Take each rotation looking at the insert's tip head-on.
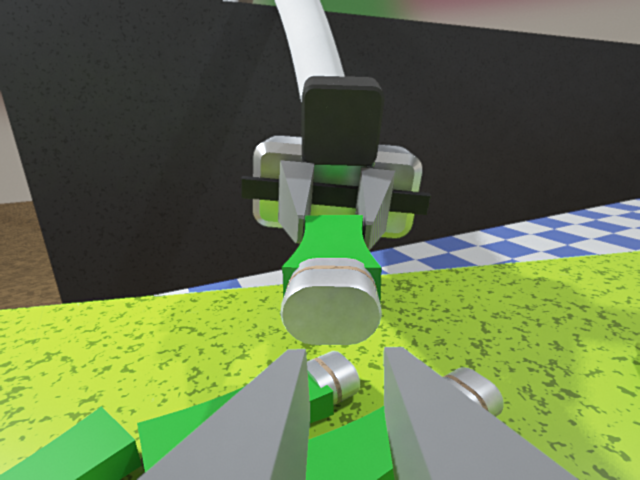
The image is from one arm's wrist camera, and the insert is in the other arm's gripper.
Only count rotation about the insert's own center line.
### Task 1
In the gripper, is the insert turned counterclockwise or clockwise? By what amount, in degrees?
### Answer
5.6° counterclockwise
